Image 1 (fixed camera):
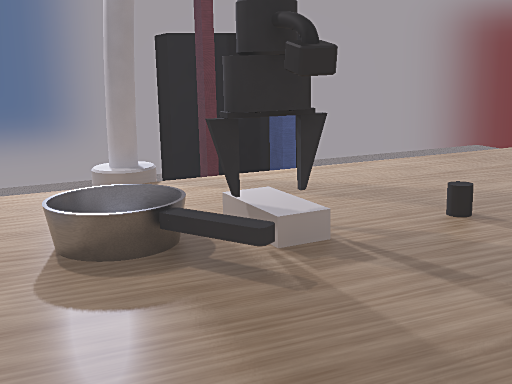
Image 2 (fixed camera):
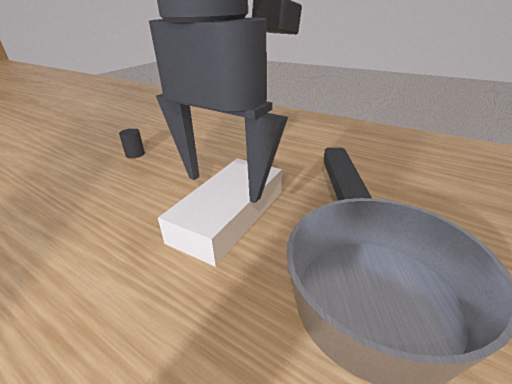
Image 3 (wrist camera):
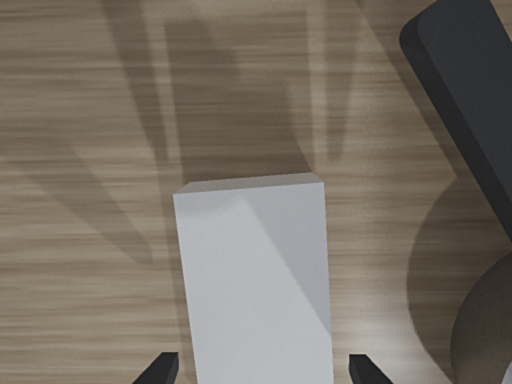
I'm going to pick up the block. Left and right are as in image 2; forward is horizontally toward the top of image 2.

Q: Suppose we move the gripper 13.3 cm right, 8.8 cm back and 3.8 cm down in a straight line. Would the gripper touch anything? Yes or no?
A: Yes
